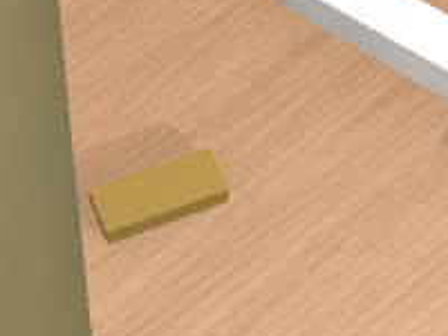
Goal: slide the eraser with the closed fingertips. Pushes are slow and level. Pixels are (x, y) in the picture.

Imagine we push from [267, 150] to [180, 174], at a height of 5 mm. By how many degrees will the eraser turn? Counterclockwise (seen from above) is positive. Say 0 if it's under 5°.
9
